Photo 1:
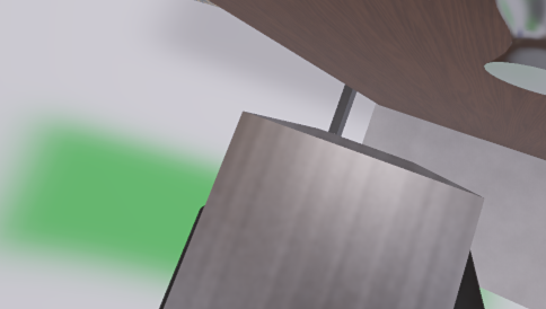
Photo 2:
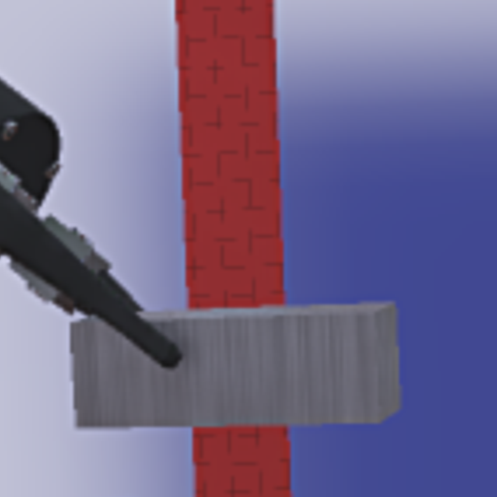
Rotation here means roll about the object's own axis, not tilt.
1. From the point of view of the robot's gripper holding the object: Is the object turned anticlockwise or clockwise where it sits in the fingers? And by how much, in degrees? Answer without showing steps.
19° clockwise
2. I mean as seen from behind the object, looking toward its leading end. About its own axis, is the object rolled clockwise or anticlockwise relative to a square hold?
clockwise
